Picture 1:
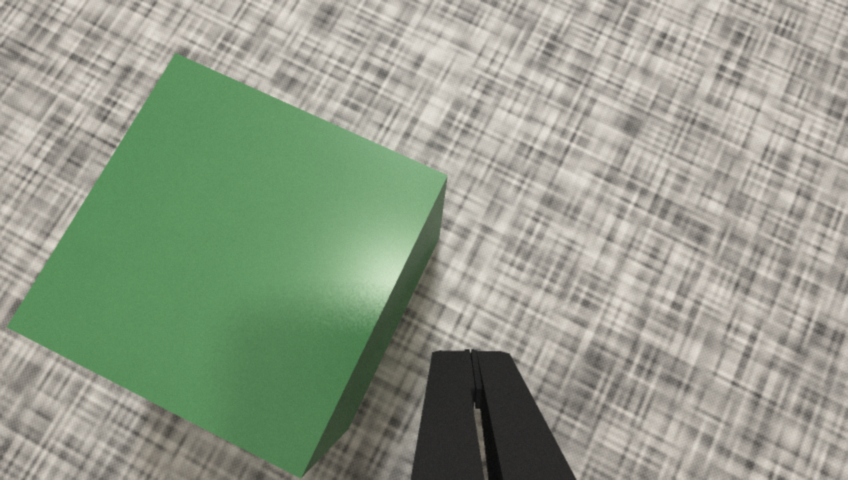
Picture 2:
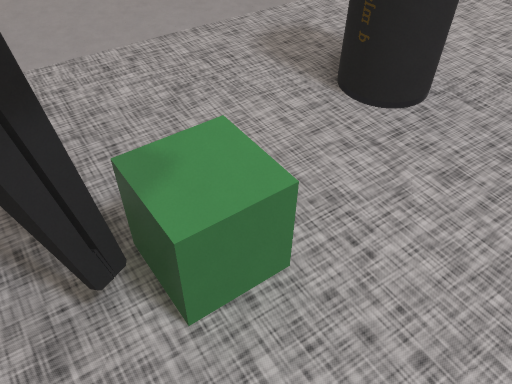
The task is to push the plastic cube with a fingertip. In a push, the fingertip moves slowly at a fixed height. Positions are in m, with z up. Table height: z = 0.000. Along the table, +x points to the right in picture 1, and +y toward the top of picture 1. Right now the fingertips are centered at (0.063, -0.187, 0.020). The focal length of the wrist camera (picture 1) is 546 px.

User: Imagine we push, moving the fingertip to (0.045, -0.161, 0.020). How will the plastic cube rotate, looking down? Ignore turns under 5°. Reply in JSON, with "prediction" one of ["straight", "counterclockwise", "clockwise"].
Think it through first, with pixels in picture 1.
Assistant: The push goes from (469, 358) to (385, 241).
In picture 1, it goes mostly up.
The center of mass is at (276, 271). Projected to the push's height, it's at (284, 276).
The push's line passes right of the center of mass.
Pushing up, right of the center of mass, turns it counterclockwise.
Answer: {"prediction": "counterclockwise"}
